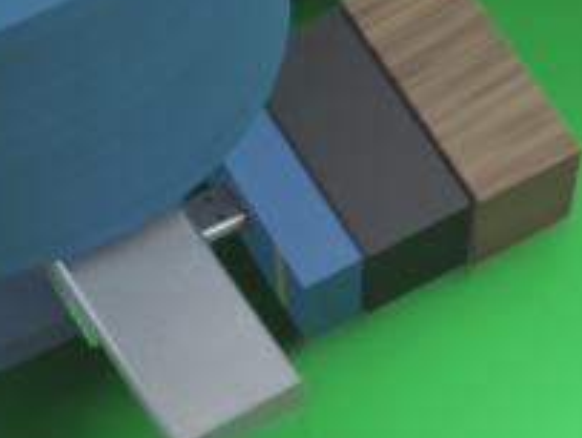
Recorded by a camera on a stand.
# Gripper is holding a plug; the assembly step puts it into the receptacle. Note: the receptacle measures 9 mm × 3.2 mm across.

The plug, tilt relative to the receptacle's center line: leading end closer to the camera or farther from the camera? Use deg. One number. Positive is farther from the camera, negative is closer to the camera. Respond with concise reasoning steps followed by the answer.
If it were straight, the plug would be seen about 79° from end-on
It's seen about 80° from end-on
Its tail end leans 80 - 79 = 1° farther from the camera, so its leading end points closer to the camera
Answer: -1
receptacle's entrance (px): (238, 205)
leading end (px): (235, 204)
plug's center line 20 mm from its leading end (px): (113, 261)
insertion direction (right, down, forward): [0.87, -0.46, 0.19]
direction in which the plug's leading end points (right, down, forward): [0.89, -0.43, 0.18]

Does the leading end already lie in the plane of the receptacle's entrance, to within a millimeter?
yes
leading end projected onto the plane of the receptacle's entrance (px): (237, 203)
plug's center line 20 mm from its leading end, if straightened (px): (115, 265)
